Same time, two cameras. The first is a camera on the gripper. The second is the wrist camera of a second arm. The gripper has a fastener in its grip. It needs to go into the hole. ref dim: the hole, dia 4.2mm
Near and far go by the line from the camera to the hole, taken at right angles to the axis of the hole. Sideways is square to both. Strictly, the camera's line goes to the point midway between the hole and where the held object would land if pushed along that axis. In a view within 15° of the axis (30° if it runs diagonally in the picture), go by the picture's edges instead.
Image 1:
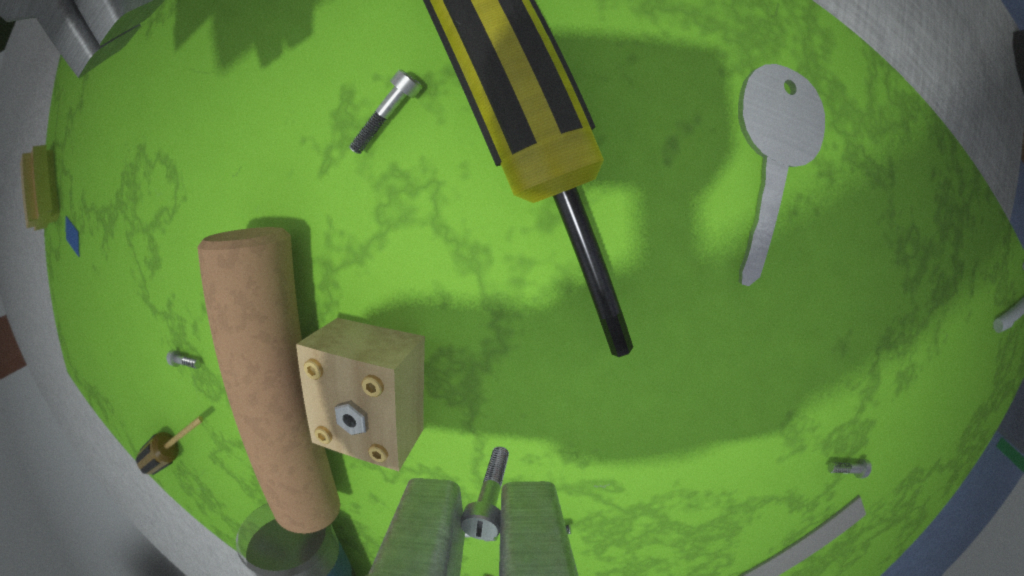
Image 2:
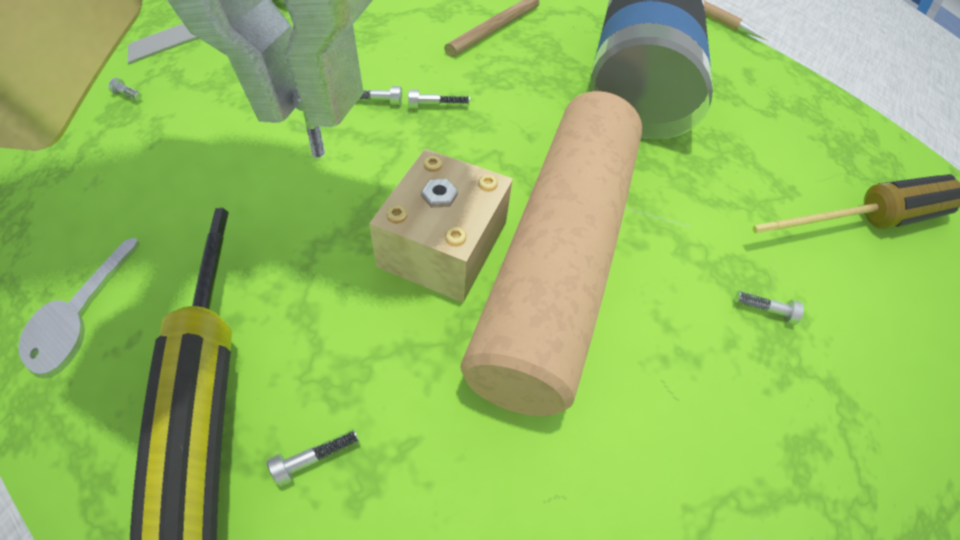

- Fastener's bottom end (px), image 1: (500, 452)
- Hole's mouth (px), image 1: (349, 420)
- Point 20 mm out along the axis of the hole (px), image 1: (307, 469)
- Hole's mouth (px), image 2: (439, 190)
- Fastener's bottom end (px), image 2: (318, 153)
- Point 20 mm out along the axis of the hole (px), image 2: (439, 135)
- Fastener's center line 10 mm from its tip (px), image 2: (313, 128)
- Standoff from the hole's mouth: 0.2 mm
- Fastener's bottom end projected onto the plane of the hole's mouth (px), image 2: (318, 154)
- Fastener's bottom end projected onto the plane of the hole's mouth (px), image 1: (500, 451)
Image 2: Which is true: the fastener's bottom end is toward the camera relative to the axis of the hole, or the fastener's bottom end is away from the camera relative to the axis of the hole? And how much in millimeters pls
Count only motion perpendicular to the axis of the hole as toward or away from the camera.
Away, 20.9 mm
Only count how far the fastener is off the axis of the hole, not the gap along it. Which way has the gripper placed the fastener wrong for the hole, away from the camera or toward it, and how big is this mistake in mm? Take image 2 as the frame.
Away from the camera, 20.9 mm.
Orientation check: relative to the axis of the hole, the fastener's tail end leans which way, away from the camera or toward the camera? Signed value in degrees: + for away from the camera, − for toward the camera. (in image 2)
0
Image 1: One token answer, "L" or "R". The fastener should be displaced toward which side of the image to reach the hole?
L
